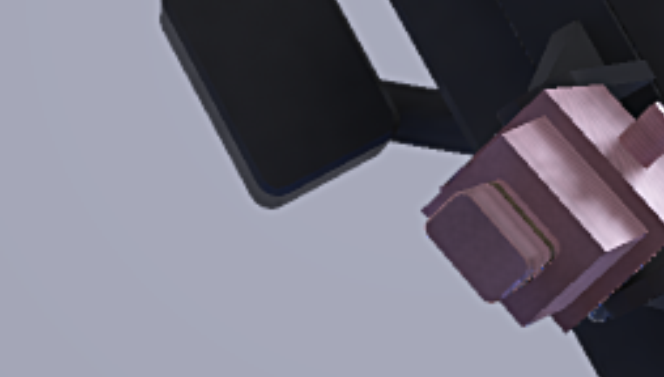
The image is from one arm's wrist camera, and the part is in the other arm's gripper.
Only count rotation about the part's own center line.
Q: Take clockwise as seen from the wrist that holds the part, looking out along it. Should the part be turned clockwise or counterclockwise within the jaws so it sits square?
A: counterclockwise
